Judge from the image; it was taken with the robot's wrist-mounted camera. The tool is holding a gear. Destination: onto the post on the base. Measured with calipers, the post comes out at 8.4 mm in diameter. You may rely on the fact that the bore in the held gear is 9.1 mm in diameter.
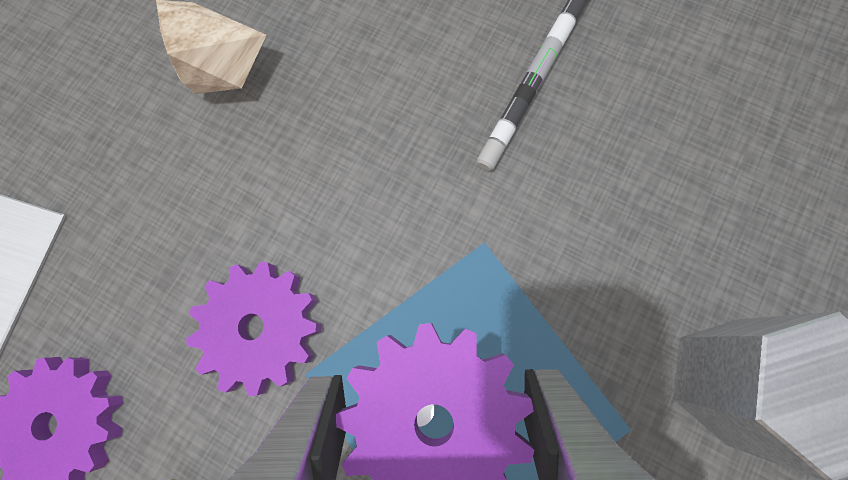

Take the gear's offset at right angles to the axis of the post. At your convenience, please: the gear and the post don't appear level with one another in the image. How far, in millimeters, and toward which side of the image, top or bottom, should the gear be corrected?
Toward the top, 0.8 mm

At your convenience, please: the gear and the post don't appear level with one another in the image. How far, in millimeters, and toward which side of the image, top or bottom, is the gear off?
Toward the bottom, 0.8 mm

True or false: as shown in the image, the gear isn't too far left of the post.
True

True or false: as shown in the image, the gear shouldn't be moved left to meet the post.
False
